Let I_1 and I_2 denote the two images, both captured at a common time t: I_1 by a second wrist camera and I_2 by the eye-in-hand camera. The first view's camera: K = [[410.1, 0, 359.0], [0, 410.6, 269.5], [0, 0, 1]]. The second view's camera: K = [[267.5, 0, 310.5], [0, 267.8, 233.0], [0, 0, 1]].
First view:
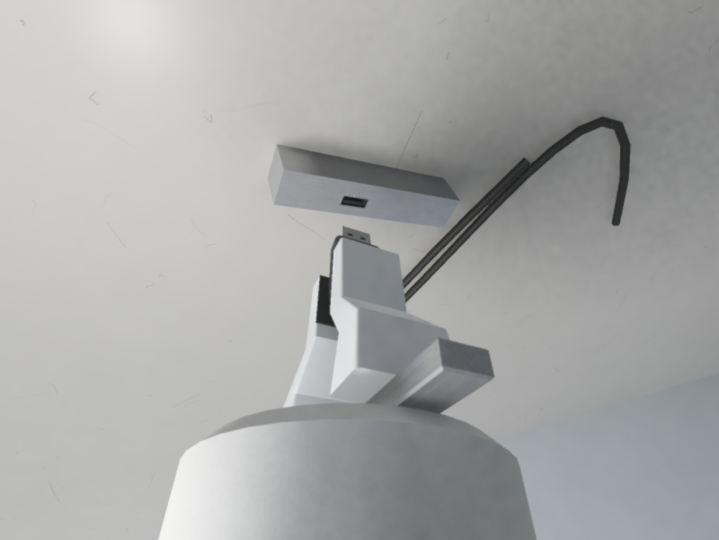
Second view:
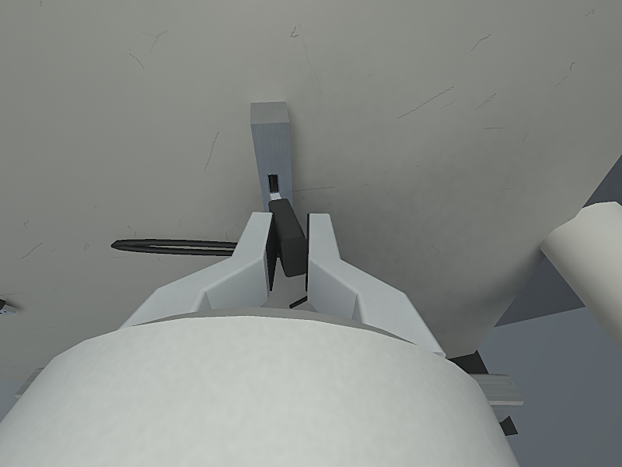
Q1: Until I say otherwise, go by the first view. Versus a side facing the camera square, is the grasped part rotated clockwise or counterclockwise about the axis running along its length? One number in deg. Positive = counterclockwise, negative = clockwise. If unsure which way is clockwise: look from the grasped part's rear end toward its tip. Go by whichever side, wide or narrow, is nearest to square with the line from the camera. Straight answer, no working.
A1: -22
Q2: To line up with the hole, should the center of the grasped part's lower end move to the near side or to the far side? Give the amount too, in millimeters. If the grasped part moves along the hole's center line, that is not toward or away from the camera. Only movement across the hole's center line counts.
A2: far side, 5 mm
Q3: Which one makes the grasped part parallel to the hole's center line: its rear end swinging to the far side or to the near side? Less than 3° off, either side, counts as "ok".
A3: far side
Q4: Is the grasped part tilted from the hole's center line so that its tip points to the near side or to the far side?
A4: far side
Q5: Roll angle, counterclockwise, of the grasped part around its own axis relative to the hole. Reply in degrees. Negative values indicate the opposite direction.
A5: 0
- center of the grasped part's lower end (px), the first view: [354, 234]
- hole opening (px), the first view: [354, 202]
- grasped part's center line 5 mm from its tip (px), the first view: [354, 240]
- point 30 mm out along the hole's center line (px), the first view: [374, 247]
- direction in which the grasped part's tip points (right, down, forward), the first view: [-0.03, -0.56, 0.83]
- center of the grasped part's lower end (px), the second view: [275, 204]
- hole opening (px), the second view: [273, 183]
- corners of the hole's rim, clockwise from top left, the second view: [268, 175], [277, 174], [278, 191], [270, 192]
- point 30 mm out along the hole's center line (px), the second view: [276, 224]
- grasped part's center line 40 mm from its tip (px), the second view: [293, 254]
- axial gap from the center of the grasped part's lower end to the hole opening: 24 mm
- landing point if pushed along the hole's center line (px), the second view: [273, 172]
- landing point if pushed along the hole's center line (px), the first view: [339, 198]
